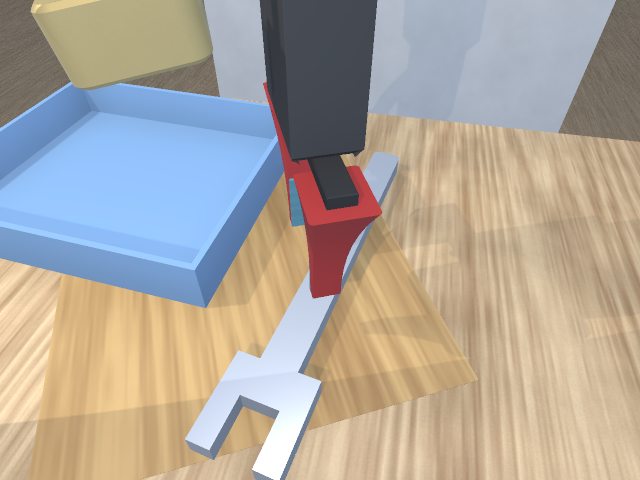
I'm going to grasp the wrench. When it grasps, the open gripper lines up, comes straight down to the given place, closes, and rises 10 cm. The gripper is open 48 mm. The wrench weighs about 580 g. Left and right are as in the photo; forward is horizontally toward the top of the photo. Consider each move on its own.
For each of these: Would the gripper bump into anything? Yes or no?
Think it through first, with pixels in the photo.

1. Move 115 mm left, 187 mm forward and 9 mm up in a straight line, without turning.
Path of the gripper's tip: [313, 253] to [179, 85]
Height above the table: 34 mm to 43 mm
Nothing is in the way.
Answer: No

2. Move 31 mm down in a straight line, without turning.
Path of the gripper's tip: [313, 253] to [313, 288]
Height above the table: 34 mm to 3 mm
After 22 mm, a finger hits the wrench at [327, 311].
Answer: Yes

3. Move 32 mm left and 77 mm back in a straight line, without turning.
Path of the gripper's tip: [313, 253] to [237, 382]
Height above the table: 34 mm to 34 mm
Nothing is in the way.
Answer: No
